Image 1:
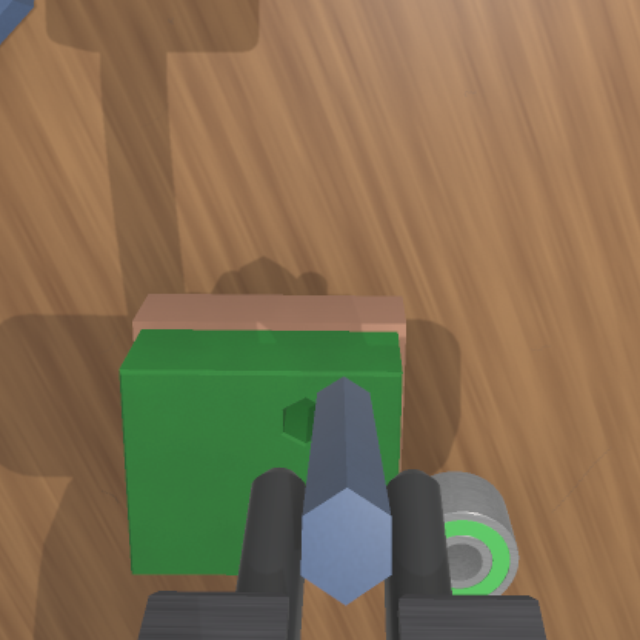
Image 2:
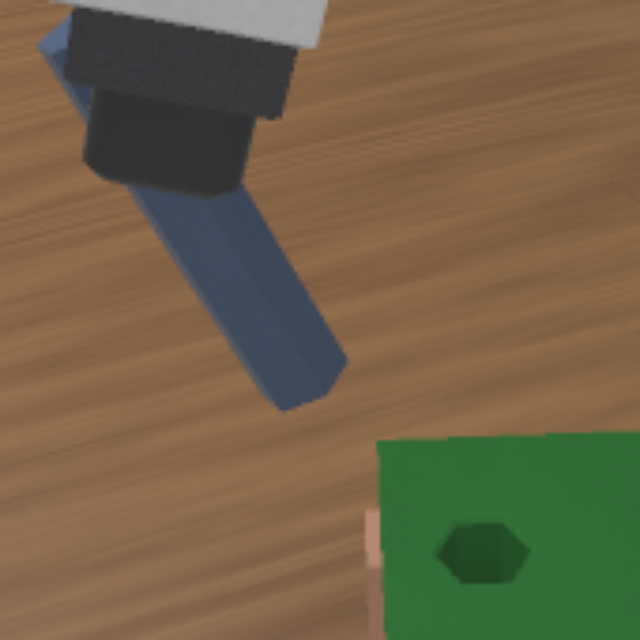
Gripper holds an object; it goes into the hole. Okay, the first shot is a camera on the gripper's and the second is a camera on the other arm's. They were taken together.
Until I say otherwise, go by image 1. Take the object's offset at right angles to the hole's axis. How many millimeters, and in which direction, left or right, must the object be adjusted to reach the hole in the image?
10.1 mm, left
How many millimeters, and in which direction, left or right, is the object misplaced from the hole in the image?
10.1 mm, right
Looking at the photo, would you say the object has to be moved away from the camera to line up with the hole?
Yes
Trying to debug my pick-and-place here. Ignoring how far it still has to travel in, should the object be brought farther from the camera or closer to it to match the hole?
Farther
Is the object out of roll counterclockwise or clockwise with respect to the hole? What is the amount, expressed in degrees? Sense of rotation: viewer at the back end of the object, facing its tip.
0 degrees
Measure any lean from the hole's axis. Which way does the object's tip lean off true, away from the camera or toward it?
Away
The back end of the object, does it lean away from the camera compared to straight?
No
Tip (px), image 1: (343, 409)
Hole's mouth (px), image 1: (305, 422)
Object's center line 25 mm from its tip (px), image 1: (344, 445)
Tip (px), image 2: (305, 377)
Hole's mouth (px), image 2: (484, 549)
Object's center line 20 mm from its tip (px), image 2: (244, 281)
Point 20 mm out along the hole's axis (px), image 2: (487, 460)
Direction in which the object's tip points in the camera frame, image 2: [0.37, 0.71, 0.60]
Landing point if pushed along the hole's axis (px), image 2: (315, 507)
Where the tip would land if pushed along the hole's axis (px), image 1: (344, 340)
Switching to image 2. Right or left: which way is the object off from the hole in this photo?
It's off to the left.
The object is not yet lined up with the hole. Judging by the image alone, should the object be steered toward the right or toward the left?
Toward the right
